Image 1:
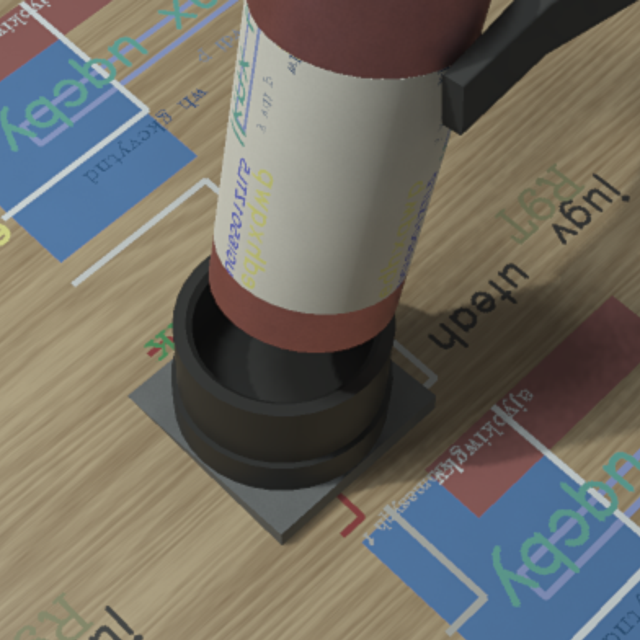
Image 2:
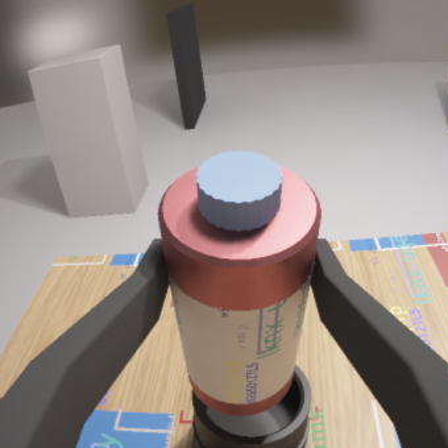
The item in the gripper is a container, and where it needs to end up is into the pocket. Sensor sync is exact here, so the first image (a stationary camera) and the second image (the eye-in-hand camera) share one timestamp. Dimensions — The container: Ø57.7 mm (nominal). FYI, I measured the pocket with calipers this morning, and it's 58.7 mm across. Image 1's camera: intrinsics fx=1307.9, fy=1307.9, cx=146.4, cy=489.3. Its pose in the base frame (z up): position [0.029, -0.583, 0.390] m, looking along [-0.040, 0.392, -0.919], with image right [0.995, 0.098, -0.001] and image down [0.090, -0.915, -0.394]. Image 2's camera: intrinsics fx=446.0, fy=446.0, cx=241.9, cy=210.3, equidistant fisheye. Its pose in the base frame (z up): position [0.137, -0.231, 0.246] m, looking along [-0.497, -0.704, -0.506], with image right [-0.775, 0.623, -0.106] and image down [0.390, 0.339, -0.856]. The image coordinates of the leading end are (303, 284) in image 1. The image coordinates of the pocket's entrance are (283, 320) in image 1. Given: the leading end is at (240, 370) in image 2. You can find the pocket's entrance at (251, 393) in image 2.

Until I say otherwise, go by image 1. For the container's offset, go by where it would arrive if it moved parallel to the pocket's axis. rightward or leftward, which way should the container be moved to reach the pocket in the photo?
leftward
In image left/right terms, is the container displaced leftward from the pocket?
No
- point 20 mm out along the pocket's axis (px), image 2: (252, 372)
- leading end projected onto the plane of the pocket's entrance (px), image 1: (300, 329)
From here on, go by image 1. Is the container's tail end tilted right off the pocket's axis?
yes
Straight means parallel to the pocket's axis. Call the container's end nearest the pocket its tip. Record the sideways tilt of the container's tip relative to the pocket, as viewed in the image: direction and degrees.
Left, 6°
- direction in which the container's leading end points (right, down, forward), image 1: [-0.06, 0.57, 0.82]
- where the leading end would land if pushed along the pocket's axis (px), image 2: (240, 394)
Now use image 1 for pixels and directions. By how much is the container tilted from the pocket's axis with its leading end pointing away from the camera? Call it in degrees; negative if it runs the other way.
-8
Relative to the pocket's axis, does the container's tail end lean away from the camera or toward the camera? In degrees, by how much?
away, 8°
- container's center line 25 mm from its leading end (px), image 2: (240, 347)
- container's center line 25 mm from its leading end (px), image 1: (316, 223)
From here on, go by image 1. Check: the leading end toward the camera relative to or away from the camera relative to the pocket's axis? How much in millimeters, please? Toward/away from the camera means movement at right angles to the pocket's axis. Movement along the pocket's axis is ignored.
toward, 3 mm
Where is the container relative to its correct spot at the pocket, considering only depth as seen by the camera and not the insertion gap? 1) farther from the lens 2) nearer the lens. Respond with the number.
2
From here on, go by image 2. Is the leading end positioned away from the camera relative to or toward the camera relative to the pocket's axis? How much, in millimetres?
toward, 1 mm
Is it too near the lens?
Yes
